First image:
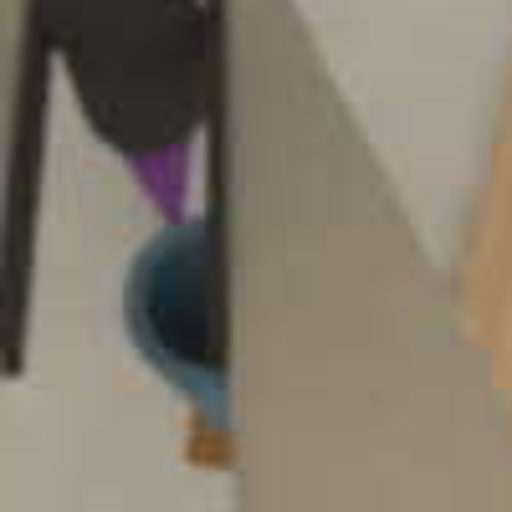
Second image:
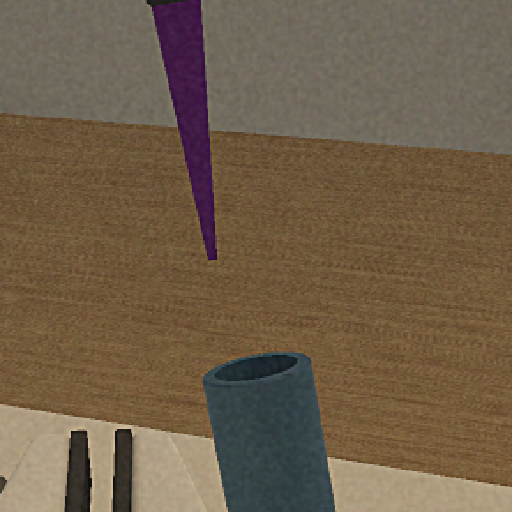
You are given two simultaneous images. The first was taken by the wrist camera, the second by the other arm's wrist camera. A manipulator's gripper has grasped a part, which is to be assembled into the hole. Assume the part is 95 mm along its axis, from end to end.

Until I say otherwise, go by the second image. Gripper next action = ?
Swing the part's back end 2 degrees to the left and 5 degrees nearer to the camera, pivoting on its tip. Shift the part 3.8 mm to the right. Then guide it straight in.
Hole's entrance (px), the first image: (210, 299)
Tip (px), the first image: (175, 222)
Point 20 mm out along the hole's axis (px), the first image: (183, 258)
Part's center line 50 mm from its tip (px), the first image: (133, 42)
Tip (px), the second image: (212, 259)
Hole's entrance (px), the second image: (255, 367)
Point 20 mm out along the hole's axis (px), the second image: (234, 247)
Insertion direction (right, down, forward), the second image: [0.19, 0.91, 0.38]
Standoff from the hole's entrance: 18.7 mm
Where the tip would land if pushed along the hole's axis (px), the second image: (233, 371)
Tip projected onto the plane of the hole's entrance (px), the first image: (201, 264)
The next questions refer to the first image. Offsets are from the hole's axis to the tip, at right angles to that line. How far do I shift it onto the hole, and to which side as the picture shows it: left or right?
1.0 mm to the right
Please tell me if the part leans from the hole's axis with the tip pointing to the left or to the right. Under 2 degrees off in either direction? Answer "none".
Left
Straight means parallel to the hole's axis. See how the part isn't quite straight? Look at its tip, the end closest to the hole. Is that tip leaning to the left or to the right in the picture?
Left
